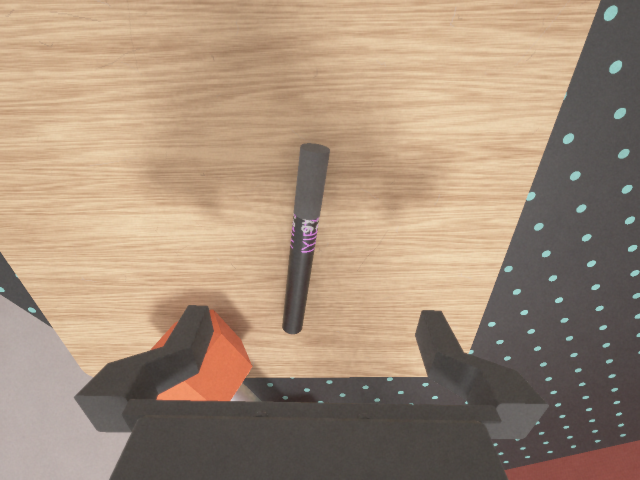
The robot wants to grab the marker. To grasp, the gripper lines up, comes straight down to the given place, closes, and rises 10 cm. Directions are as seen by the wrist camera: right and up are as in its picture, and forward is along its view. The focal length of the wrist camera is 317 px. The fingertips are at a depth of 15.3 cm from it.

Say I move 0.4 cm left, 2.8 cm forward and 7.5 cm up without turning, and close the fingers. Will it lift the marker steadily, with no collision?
Yes
